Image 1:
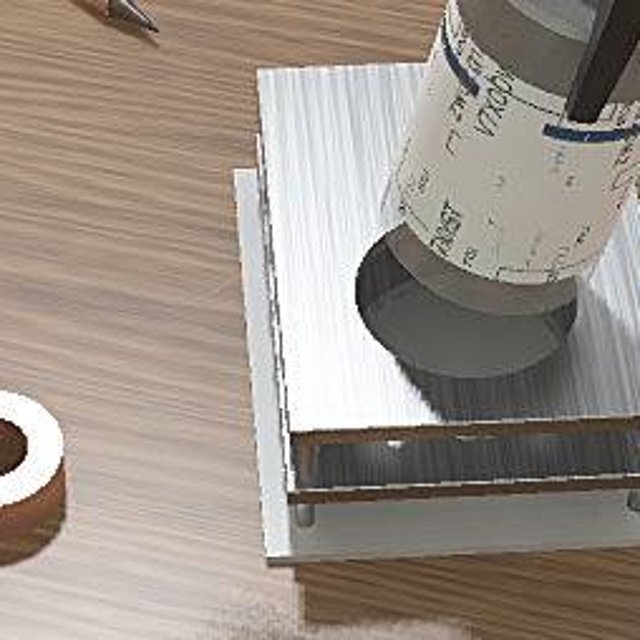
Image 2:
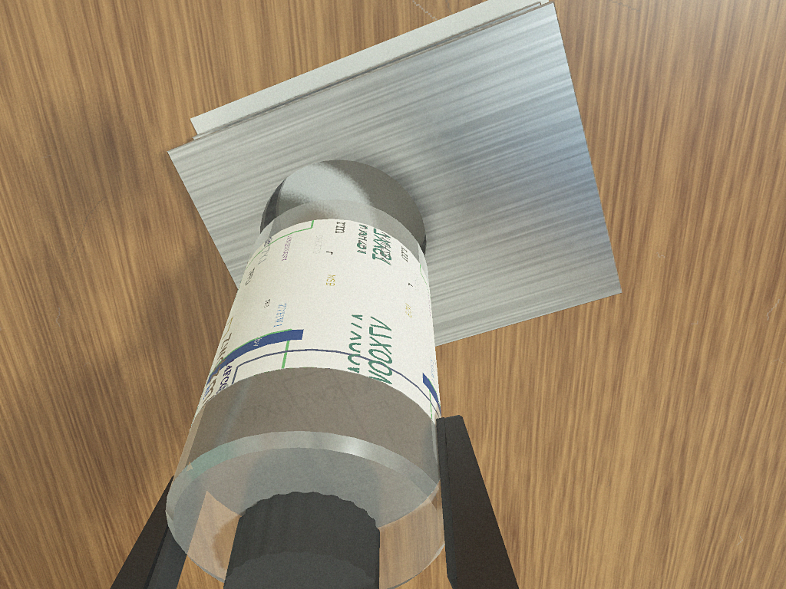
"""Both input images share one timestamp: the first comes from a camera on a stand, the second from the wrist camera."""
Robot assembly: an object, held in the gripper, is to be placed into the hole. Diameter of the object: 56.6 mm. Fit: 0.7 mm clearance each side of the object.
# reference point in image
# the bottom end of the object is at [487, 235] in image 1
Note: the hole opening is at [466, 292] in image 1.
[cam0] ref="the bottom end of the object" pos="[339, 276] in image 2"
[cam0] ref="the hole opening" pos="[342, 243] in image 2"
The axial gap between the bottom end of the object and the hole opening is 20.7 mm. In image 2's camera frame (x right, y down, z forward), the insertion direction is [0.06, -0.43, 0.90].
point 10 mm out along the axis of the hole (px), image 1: [469, 265]
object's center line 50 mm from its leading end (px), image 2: [326, 387]
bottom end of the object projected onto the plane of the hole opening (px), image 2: [346, 252]
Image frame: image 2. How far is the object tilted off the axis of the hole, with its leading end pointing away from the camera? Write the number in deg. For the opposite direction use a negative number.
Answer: -9
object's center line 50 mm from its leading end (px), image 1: [545, 90]
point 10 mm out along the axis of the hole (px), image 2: [338, 253]
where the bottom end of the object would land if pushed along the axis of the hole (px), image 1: [480, 291]
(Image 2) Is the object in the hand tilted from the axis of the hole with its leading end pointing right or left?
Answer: left
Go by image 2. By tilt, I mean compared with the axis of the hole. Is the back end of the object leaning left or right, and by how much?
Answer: Right, 7°
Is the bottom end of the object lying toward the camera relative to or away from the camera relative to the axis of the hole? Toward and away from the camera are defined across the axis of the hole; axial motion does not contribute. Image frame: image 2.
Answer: away
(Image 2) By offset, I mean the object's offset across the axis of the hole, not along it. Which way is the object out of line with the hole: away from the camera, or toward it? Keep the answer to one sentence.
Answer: It is out of line away from the camera.
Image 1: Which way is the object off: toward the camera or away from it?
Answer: Away from the camera, 0.8 mm.
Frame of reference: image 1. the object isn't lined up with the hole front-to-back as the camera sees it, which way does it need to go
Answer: forward, toward the camera
